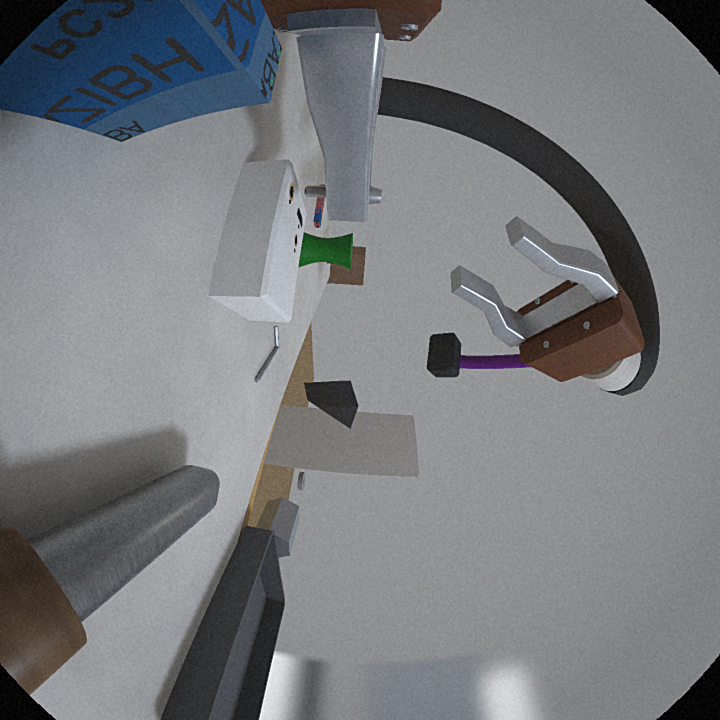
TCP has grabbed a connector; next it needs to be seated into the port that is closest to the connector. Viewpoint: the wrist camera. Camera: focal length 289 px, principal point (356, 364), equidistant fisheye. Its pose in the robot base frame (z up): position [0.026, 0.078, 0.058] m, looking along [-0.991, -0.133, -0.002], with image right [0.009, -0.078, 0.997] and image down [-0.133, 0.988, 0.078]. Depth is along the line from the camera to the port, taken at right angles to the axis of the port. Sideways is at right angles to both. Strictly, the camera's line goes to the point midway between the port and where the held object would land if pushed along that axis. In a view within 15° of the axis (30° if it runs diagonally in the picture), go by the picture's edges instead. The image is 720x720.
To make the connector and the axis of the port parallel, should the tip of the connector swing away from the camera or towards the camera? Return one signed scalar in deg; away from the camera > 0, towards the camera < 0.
1
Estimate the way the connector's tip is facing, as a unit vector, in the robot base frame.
[0.03, -0.01, -1.00]
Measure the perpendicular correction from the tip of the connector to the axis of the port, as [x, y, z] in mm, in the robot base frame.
[0.6, 1.0, 0.0]
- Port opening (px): (291, 191)
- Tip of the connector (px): (305, 191)
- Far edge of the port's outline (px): (293, 191)
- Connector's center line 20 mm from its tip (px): (349, 193)
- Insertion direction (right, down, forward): [-1.00, -0.08, 0.00]
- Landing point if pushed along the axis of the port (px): (292, 191)
